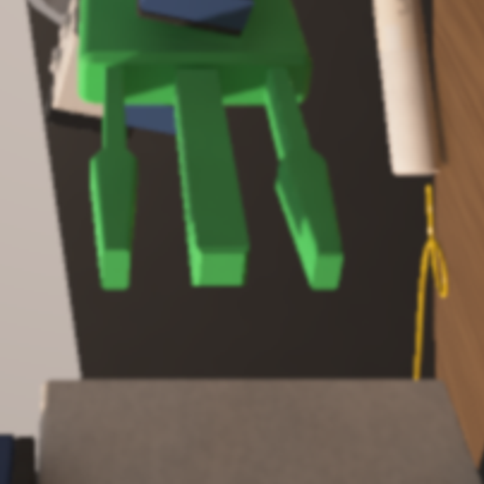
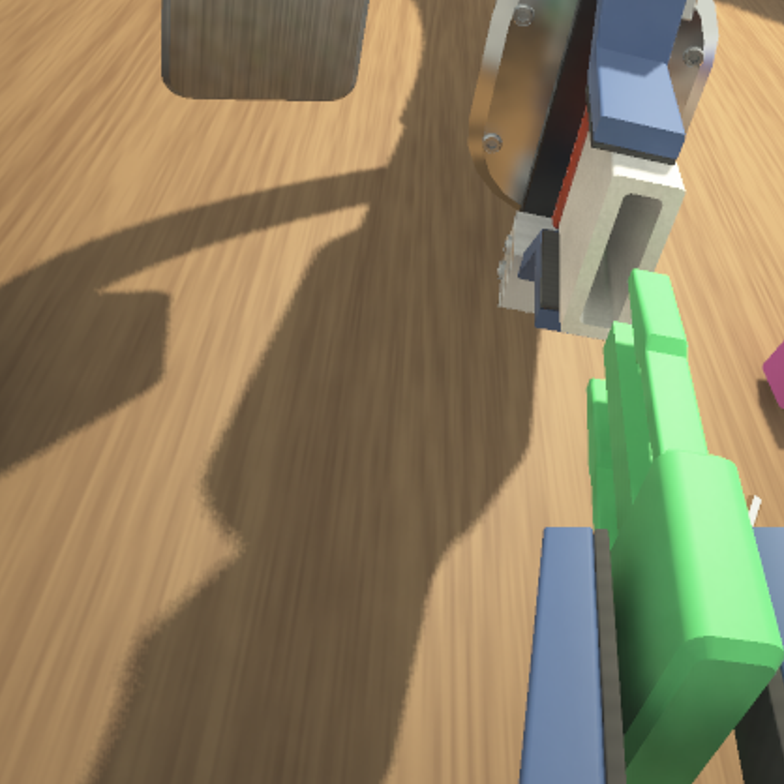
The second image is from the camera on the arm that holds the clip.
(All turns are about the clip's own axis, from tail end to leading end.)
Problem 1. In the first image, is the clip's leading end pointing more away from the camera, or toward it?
Toward
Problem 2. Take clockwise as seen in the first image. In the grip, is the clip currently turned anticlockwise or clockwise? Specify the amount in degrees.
13 degrees anticlockwise
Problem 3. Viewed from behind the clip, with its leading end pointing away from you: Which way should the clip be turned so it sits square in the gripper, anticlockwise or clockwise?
Anticlockwise
